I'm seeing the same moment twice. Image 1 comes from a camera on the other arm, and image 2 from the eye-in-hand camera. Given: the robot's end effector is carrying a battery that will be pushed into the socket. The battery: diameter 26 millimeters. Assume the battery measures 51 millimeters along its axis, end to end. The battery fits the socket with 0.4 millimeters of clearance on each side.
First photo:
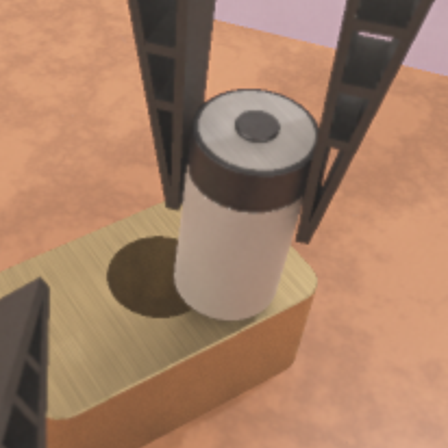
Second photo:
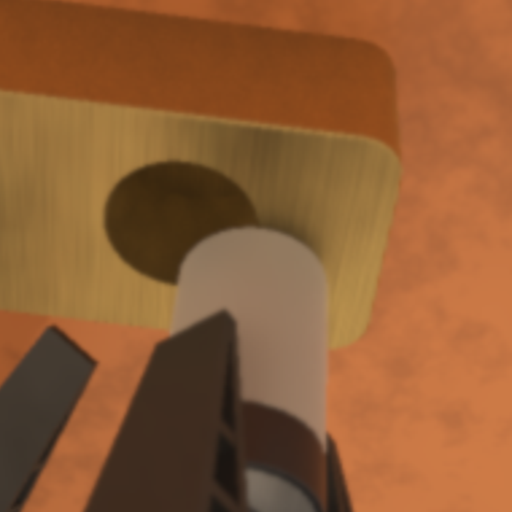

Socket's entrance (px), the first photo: (159, 275)
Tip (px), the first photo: (225, 278)
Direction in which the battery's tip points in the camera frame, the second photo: [0.04, -0.64, 0.77]
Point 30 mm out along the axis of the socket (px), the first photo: (162, 192)
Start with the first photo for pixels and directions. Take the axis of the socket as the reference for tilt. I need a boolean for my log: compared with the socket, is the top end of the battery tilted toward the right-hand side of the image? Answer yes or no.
yes
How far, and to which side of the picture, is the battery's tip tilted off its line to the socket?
2° to the left
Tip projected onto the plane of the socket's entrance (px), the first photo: (225, 281)
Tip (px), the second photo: (253, 284)
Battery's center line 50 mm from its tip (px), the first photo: (256, 128)
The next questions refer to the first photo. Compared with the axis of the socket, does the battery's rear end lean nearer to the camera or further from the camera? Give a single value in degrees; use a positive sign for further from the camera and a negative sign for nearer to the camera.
-1
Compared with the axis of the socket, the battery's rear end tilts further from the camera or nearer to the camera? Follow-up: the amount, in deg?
Nearer, 1°
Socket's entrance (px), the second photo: (181, 226)
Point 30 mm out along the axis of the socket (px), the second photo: (156, 347)
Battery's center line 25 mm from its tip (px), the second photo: (244, 389)
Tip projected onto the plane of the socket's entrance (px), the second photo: (253, 280)
